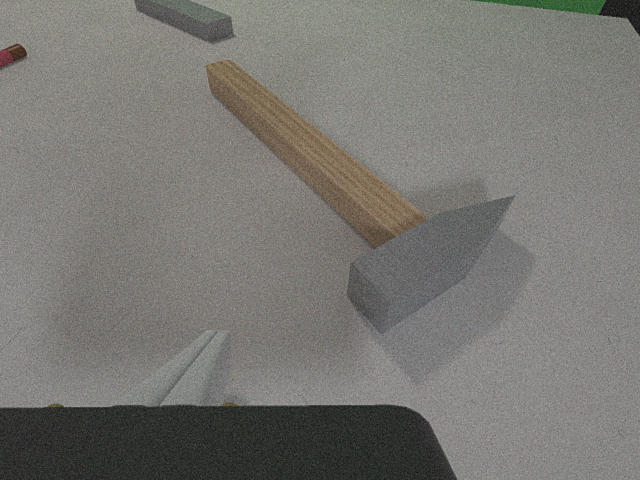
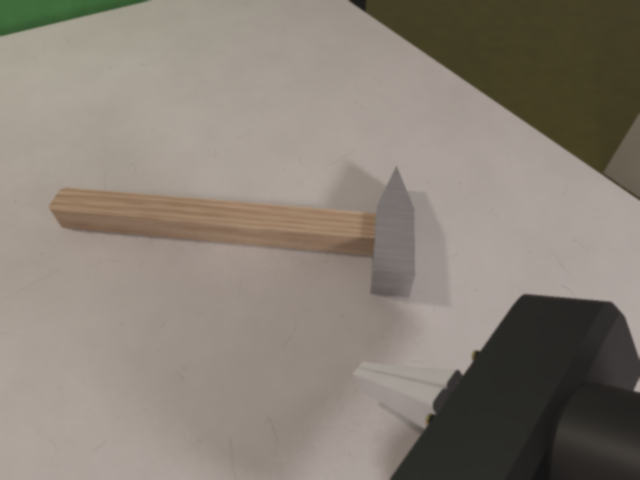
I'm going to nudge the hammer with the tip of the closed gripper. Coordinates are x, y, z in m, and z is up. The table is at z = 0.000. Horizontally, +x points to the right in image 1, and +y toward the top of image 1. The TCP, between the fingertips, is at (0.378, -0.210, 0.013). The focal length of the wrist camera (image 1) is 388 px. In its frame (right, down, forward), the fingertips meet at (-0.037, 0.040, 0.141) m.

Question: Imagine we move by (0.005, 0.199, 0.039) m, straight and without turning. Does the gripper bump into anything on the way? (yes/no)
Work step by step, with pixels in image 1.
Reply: Path of the gripper's tip: (218, 349) to (271, 31)
Height above the table: 0.013 m to 0.052 m
Nothing is in the way.
Answer: no

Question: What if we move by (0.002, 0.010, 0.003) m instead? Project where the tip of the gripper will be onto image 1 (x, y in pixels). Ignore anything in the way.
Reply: (228, 322)
